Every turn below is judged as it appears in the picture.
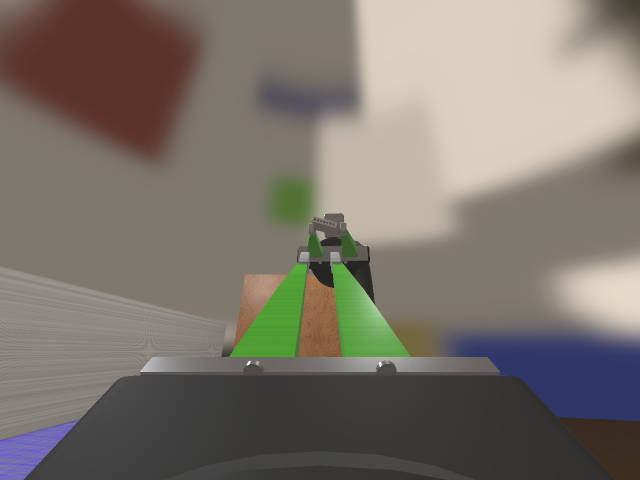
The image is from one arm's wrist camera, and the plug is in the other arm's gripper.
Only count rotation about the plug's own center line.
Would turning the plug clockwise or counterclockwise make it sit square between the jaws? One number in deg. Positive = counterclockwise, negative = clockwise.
19.6
